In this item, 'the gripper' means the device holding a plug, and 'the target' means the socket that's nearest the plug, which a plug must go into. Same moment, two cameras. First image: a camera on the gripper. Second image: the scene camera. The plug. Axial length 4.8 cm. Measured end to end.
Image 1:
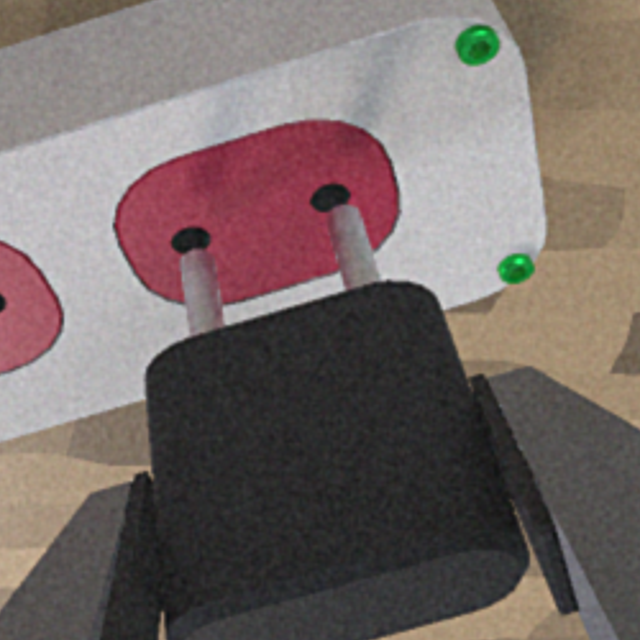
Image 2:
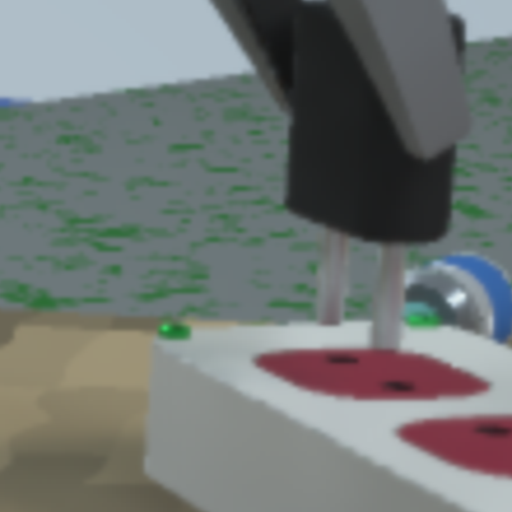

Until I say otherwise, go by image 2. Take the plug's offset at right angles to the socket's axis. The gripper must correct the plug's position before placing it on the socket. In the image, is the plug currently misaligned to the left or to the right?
To the left

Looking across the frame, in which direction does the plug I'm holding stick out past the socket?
To the left.

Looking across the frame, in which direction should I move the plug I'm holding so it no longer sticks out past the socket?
To the right.
